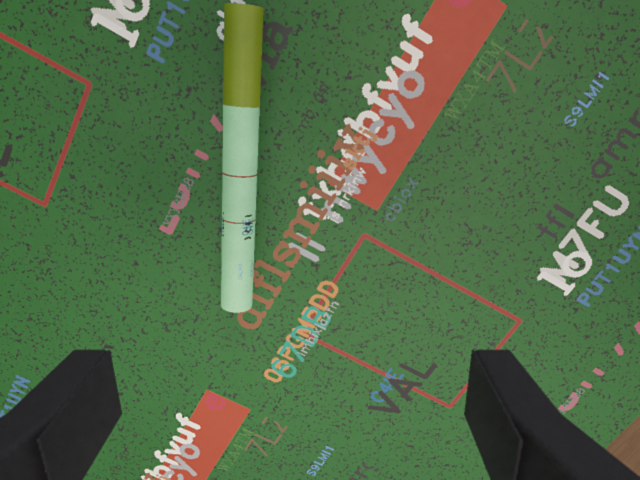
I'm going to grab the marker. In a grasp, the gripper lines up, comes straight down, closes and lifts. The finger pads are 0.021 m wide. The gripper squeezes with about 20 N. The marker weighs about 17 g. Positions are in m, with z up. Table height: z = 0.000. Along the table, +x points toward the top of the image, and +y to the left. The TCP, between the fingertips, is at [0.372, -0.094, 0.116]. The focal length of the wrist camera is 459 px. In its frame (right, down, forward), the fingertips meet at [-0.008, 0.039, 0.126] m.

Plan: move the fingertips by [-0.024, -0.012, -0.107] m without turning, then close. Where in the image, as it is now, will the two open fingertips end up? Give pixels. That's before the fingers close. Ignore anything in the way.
[236, 290] and [424, 289]

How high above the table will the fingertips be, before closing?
0.009 m

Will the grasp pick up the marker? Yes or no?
No

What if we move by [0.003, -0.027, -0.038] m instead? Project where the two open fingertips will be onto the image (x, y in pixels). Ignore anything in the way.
[239, 307] and [515, 307]

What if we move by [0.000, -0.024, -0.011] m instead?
[212, 360] and [538, 360]

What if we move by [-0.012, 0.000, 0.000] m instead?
[123, 417] and [462, 418]

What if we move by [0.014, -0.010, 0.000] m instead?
[145, 337] and [511, 337]
